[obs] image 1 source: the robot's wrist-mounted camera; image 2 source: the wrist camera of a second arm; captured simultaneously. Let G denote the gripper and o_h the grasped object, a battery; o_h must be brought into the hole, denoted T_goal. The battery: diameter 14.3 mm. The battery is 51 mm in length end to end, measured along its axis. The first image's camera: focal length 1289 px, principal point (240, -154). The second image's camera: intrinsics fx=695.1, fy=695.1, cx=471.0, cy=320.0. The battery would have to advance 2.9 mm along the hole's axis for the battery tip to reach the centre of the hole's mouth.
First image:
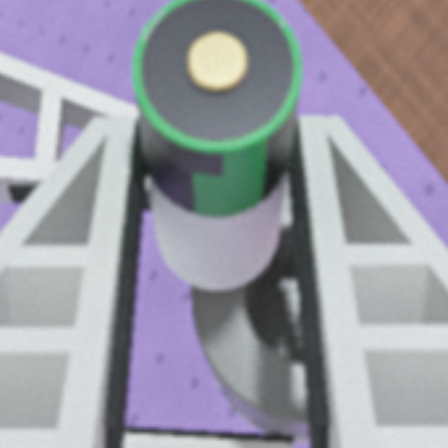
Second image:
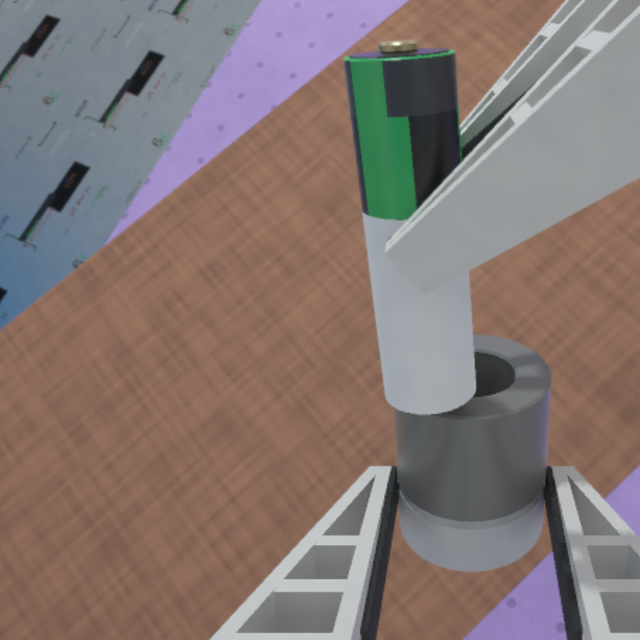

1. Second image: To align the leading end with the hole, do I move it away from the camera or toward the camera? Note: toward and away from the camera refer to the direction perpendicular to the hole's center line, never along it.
away
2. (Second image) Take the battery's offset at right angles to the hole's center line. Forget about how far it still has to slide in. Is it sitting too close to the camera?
Yes
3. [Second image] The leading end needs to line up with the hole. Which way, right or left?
right
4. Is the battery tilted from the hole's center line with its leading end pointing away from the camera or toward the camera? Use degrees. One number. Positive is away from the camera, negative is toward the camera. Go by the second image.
-3
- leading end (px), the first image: (217, 226)
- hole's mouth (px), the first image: (309, 292)
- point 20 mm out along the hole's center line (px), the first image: (313, 259)
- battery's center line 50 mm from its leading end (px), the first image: (217, 65)
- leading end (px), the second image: (430, 391)
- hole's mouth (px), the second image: (471, 371)
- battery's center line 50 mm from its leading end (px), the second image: (399, 52)
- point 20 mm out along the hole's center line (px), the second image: (471, 264)
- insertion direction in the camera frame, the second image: [0.00, 0.89, 0.46]
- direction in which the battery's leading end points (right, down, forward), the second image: [0.06, 0.91, 0.42]
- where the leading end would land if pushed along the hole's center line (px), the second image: (431, 407)
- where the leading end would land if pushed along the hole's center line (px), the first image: (218, 232)
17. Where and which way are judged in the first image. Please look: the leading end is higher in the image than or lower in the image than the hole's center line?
higher
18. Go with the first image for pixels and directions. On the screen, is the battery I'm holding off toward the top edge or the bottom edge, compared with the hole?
top
